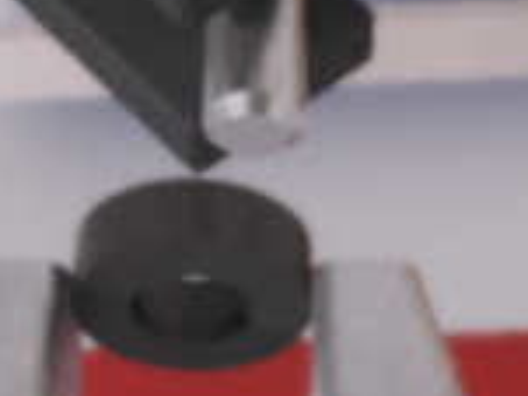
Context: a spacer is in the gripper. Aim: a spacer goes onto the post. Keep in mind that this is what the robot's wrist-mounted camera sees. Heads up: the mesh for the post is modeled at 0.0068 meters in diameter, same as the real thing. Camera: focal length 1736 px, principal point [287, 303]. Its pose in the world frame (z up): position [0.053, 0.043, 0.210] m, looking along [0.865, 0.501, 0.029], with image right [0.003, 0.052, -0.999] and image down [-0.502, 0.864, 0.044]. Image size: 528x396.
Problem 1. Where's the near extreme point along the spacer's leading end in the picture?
[194, 174]

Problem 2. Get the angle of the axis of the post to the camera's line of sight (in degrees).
52 deg

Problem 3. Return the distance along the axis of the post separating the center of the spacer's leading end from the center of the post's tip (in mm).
8.7 mm

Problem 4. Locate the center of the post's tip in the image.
[253, 136]

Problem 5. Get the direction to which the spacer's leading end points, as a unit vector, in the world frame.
[0.89, -0.46, -0.02]

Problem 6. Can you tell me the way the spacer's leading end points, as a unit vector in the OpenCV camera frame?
[0.00, -0.84, 0.54]

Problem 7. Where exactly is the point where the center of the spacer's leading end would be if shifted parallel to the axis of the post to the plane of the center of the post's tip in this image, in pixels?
[198, 135]

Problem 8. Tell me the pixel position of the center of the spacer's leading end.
[194, 245]

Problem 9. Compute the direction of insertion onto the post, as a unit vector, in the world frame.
[0.89, -0.46, -0.02]

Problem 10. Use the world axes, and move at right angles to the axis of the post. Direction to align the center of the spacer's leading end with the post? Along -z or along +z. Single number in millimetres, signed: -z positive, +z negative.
3.6

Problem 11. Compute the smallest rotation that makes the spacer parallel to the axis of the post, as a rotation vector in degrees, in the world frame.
[0, 0, 0]
